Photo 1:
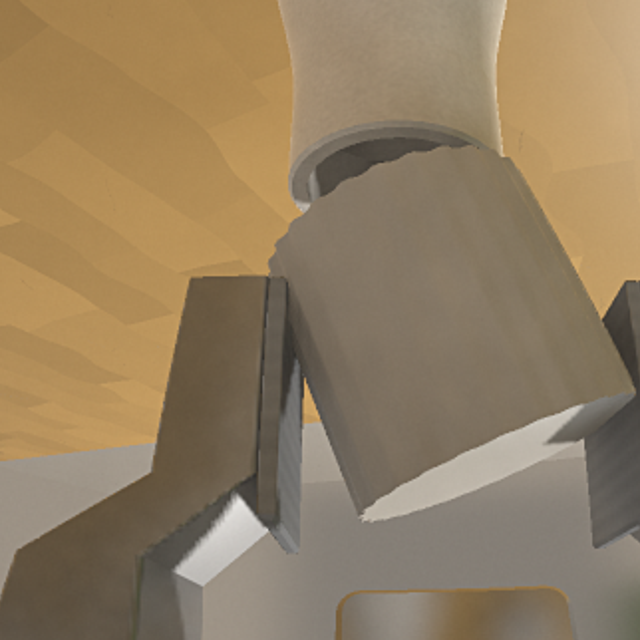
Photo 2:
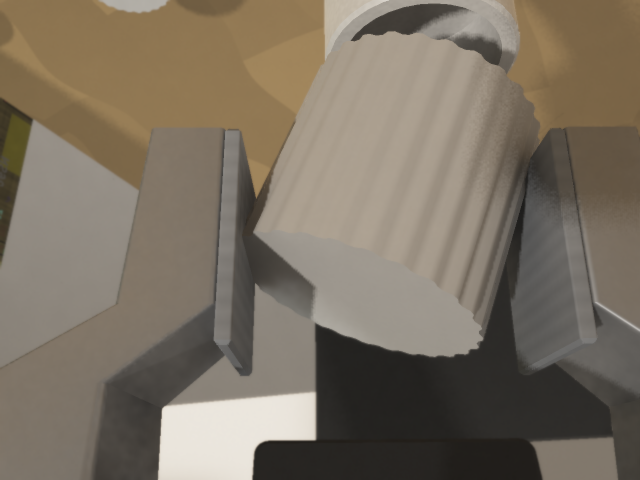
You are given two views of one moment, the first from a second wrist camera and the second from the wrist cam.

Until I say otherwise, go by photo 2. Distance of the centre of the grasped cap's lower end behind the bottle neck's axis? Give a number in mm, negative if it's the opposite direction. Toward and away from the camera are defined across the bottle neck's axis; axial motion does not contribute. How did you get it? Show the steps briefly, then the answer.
Photo 2: leading end at (422, 118), bottle neck at (420, 62)
Photo 1: leading end at (398, 235), bottle neck at (397, 191)
Let g be the gap along the axis, d the offset away from photo 2's camera, and s the offset to the right in photo 2
s ≈ -0.5 mm
In photo 2 it looks 7.9 mm out along the axis: 0.77 g + 0.64 d = 7.9
In photo 1 it looks 5.3 mm out along the axis: 0.83 g - 0.54 d + 0.09 s = 5.3
Solving: g = 8.1 mm, d = 2.6 mm
Answer: 2.6
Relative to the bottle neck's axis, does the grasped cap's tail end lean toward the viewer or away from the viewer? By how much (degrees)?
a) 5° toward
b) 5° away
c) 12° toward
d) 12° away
a
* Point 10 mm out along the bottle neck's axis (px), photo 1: (398, 259)
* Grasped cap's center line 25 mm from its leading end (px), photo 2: (365, 267)
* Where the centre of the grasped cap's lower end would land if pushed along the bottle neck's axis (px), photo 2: (418, 74)
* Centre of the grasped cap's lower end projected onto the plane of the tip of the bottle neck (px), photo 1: (397, 180)
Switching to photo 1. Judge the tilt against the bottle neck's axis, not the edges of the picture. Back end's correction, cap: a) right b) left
b
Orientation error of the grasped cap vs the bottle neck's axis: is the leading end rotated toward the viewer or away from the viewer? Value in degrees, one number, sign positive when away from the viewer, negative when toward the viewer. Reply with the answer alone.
-1
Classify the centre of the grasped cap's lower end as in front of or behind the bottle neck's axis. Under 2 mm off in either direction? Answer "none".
In front
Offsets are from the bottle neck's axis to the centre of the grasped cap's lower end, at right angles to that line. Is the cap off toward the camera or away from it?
toward
